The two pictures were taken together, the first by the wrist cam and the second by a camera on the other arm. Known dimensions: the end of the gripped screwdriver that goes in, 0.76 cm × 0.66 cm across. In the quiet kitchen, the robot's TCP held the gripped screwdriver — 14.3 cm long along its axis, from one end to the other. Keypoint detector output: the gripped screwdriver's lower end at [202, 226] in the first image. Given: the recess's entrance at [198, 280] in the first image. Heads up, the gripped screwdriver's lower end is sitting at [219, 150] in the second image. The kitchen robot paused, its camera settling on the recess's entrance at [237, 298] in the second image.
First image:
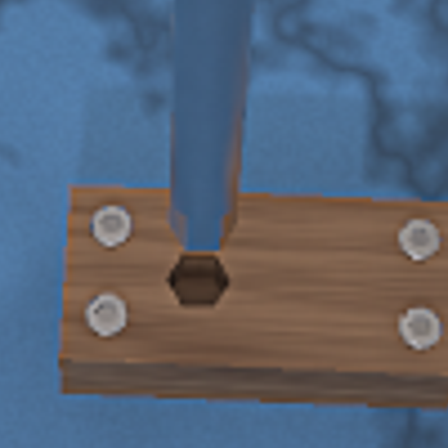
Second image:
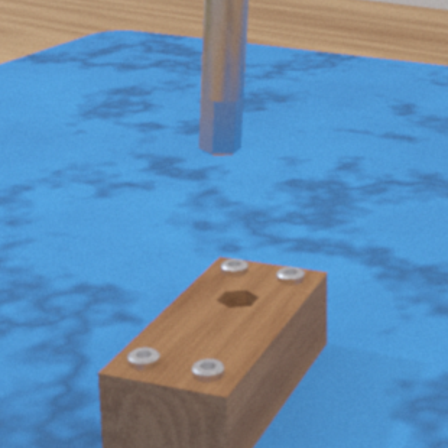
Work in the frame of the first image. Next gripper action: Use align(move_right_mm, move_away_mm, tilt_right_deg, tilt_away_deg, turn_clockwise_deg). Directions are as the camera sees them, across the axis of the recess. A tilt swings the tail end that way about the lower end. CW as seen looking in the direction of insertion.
align(0.3, 3.1, 2, -3, 2)

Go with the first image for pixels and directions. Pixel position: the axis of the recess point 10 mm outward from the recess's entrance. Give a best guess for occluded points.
[201, 253]

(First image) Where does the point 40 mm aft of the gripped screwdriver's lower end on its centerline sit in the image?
[211, 61]

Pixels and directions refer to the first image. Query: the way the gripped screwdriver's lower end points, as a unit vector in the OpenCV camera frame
[-0.03, 0.53, 0.85]

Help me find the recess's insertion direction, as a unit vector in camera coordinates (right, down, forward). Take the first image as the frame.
[-0.05, 0.47, 0.88]

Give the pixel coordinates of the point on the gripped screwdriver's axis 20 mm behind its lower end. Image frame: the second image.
[224, 40]

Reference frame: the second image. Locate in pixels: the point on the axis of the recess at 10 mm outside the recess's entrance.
[236, 247]

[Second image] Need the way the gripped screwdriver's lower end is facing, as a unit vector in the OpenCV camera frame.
[-0.06, 0.96, 0.29]

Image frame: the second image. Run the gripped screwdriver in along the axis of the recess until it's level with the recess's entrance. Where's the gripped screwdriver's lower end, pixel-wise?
[223, 295]

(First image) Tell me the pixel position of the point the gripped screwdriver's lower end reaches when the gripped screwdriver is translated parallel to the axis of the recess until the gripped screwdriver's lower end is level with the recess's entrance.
[193, 303]
